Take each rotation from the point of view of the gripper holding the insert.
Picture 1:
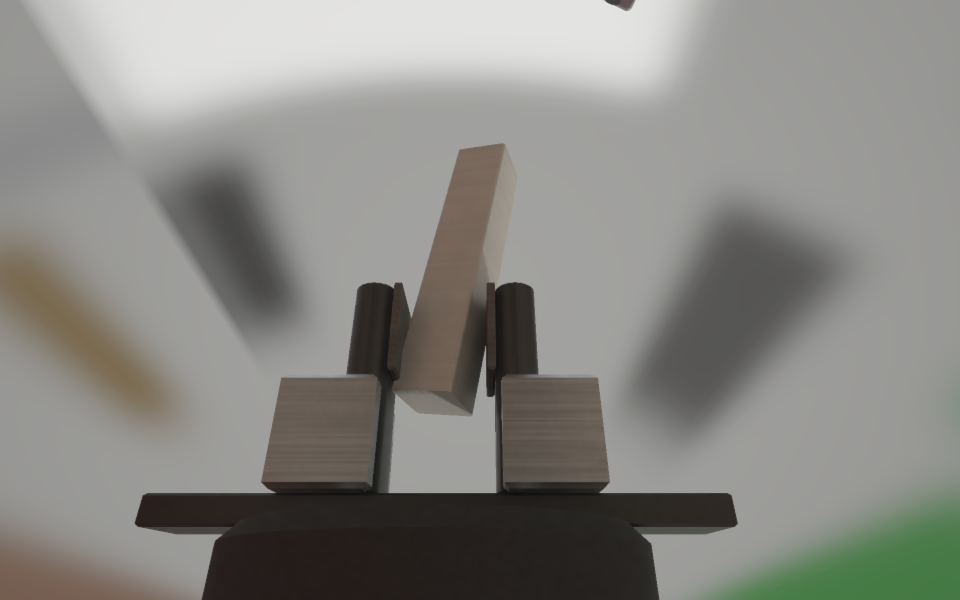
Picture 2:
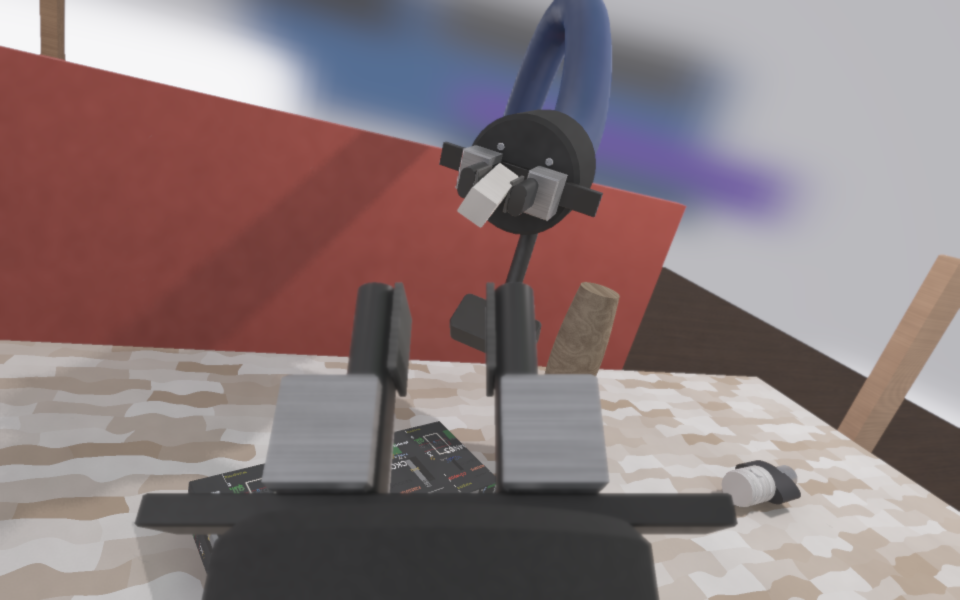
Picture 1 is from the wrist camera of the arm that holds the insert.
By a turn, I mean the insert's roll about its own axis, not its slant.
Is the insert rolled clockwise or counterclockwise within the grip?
Counterclockwise
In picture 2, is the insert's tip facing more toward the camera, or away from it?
Toward
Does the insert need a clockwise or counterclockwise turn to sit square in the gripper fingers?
Clockwise
